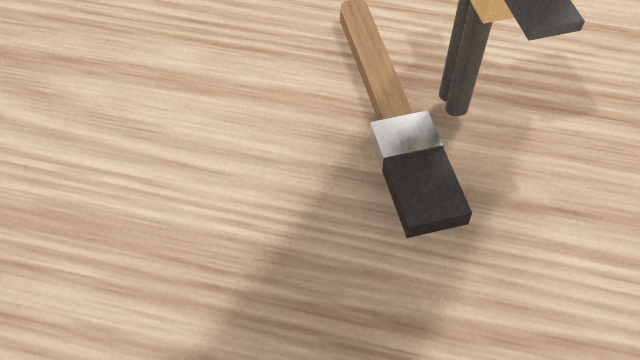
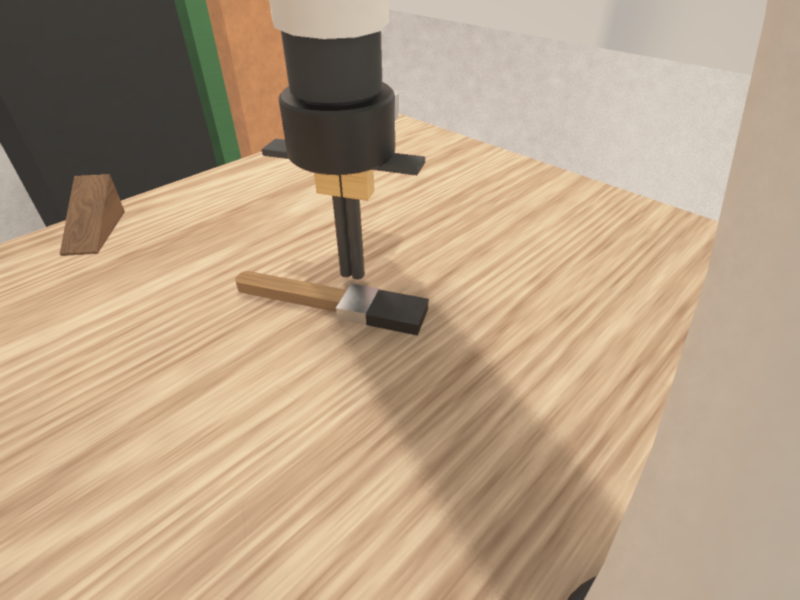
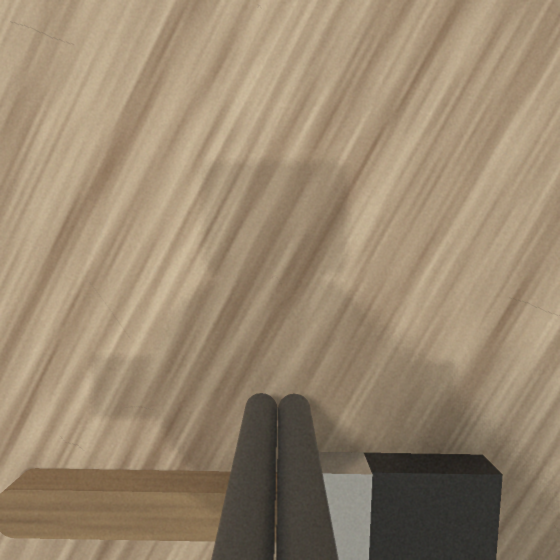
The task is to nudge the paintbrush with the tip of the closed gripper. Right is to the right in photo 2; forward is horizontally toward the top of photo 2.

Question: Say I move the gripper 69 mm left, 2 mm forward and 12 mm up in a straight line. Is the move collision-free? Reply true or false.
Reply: true
